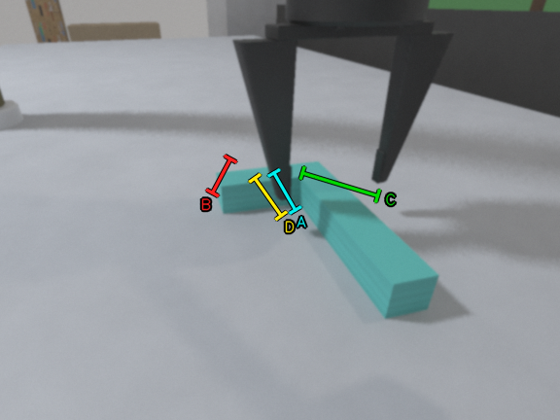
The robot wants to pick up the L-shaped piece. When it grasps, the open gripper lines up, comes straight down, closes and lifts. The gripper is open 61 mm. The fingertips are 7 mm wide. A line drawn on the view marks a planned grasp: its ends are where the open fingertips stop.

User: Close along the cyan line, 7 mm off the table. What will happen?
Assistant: It's held firmly, and lifts cleanly.
